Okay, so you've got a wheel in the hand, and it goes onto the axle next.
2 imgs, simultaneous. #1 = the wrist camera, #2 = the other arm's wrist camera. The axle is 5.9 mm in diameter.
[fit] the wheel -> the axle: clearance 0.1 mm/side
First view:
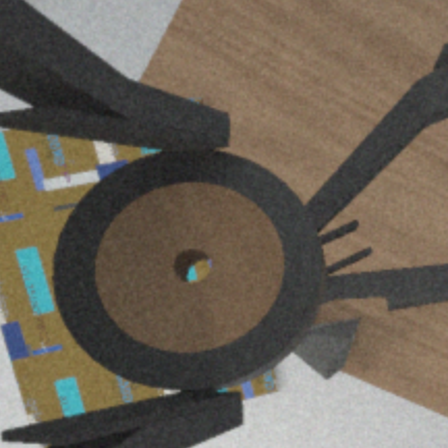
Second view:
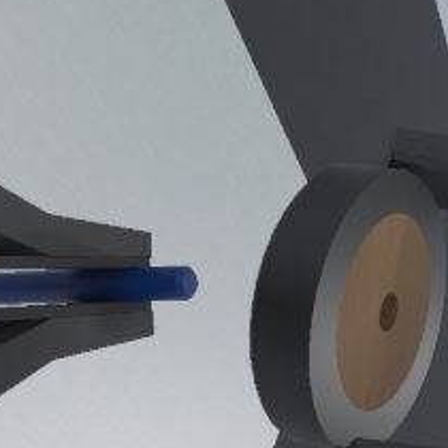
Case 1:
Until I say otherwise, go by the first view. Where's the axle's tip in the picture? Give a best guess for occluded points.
(235, 292)
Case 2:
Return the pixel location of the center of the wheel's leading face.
(205, 275)
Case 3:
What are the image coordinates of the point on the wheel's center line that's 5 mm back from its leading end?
(198, 270)
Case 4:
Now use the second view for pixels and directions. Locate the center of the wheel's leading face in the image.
(333, 302)
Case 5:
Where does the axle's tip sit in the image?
(190, 282)
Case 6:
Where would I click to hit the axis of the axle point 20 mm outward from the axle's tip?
(300, 279)
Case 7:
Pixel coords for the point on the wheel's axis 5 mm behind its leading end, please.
(361, 307)
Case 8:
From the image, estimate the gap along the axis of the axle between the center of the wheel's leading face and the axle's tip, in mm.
26.5
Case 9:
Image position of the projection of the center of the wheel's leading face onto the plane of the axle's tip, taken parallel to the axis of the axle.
(183, 305)
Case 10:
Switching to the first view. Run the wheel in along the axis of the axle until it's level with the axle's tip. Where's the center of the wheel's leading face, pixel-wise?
(236, 274)
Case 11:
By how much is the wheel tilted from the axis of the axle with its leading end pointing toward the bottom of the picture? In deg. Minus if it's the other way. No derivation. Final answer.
12
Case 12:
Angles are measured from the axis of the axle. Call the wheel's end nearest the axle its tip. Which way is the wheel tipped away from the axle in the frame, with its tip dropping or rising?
dropping
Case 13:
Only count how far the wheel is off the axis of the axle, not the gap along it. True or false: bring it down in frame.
True
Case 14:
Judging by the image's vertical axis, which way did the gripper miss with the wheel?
Up
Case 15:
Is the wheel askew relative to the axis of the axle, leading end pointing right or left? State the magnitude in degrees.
1° left
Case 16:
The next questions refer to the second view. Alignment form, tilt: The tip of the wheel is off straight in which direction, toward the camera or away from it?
The tip is off straight by 6° away from the camera.
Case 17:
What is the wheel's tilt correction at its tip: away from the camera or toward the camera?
The tip needs 6° toward the camera.
